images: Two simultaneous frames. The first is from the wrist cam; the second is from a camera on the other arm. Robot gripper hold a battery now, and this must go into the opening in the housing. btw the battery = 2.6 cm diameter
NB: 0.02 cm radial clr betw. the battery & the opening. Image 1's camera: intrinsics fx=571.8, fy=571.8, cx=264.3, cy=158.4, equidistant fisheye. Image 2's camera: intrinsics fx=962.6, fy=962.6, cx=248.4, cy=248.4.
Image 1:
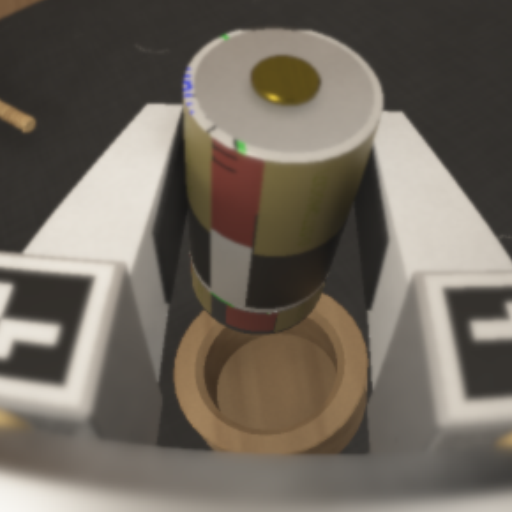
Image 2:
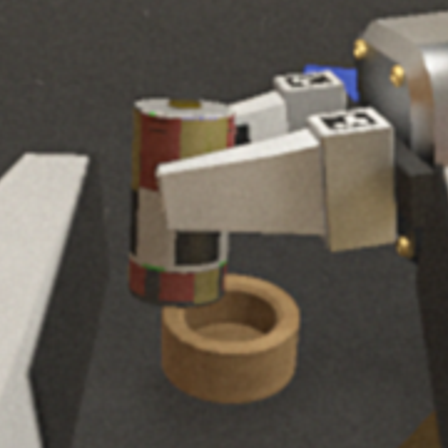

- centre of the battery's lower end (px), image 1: (257, 275)
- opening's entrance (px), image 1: (268, 363)
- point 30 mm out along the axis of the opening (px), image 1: (242, 284)
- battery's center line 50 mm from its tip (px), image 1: (285, 83)
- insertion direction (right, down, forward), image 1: [0.14, 0.69, 0.71]
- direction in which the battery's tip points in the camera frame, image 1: [-0.08, 0.65, 0.76]
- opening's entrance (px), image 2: (230, 311)
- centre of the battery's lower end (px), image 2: (176, 291)
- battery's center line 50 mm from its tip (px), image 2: (185, 107)
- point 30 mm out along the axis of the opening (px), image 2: (235, 216)
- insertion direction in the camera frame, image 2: [-0.05, 0.86, 0.51]
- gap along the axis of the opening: 8 mm
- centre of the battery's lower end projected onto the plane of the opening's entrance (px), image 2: (176, 316)
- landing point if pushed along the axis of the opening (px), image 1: (263, 296)
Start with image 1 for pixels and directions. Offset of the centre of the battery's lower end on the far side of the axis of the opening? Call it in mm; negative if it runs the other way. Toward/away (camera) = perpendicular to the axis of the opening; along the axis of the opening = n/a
15
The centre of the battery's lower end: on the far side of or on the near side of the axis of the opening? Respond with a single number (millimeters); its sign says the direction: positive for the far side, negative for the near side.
15
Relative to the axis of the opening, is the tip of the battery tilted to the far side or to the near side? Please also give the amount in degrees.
far side, 7 degrees
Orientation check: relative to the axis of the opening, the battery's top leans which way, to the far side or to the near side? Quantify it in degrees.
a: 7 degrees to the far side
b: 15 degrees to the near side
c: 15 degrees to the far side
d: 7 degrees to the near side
d
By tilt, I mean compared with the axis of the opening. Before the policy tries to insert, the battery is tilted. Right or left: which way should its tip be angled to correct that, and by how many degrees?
Right, 11 degrees
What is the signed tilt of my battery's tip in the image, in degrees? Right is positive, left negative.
-11°
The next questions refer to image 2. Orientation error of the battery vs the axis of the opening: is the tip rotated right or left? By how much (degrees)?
left, 1 degree
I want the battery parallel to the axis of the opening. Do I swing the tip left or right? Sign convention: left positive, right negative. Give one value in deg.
-1
